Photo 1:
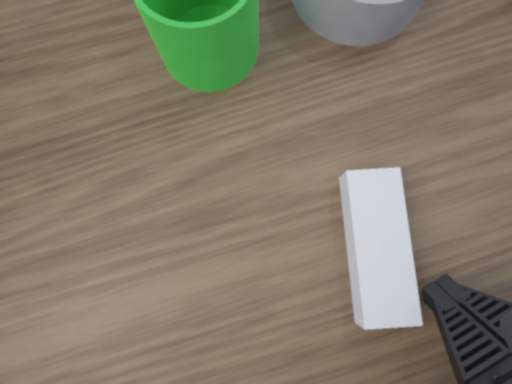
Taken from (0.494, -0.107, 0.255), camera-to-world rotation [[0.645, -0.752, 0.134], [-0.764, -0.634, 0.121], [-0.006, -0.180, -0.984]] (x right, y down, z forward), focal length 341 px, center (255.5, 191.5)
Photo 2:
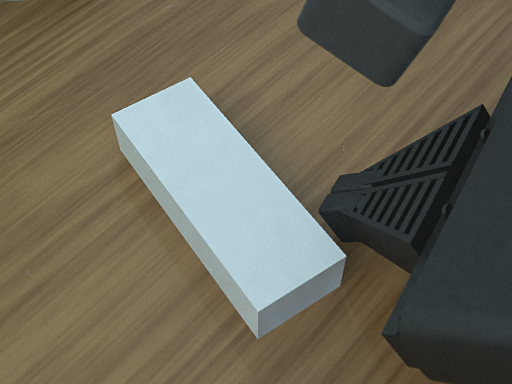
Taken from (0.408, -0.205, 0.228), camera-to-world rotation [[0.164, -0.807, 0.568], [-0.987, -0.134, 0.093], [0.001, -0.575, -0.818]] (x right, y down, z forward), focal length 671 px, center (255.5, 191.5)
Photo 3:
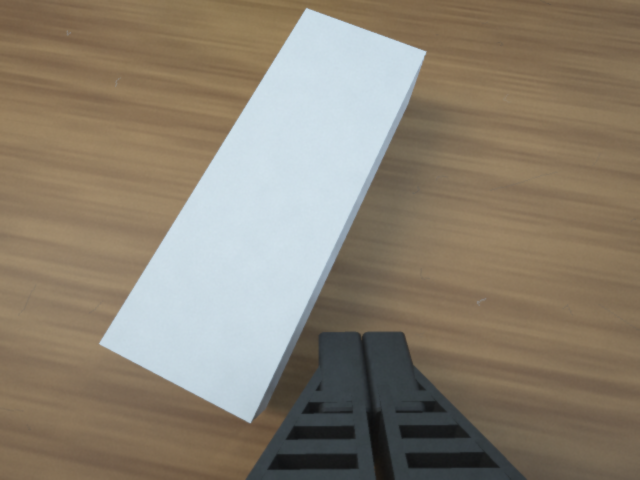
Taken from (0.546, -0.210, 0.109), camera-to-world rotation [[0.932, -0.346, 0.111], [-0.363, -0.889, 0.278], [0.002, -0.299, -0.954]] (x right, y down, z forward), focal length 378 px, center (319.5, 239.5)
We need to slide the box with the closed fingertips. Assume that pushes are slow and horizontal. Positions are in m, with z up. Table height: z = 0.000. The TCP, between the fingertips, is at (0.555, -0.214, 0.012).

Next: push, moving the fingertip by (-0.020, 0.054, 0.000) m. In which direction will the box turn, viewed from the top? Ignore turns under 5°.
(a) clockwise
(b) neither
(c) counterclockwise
a
